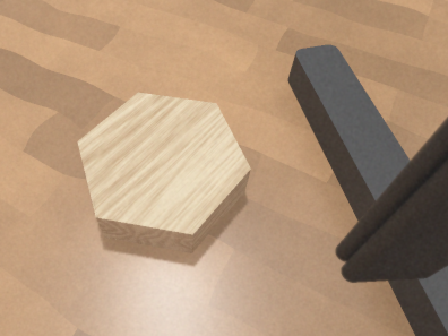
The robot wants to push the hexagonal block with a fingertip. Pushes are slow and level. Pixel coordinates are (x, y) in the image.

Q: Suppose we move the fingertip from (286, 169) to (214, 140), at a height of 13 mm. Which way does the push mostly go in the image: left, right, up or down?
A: left

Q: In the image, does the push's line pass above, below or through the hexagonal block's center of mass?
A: Above it

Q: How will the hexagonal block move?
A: It slides, and turns counterclockwise by about 15° (seen from above).
